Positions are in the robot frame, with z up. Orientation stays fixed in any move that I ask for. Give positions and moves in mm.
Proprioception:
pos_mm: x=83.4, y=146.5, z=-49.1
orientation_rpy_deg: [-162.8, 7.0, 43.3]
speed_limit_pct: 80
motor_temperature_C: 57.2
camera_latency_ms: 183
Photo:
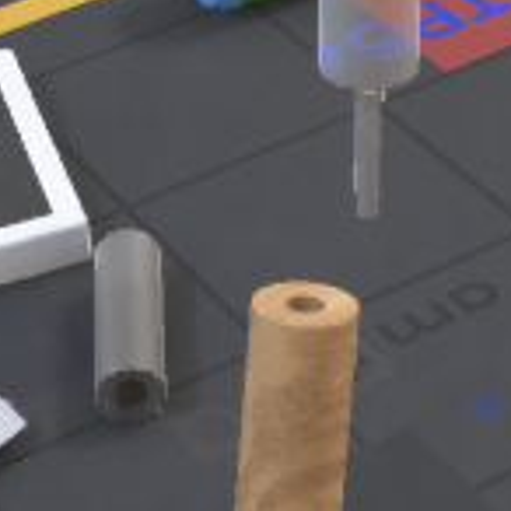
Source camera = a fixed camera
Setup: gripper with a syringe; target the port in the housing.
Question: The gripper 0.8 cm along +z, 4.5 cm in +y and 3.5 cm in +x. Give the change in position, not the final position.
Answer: x=35.0, y=45.0, z=8.0
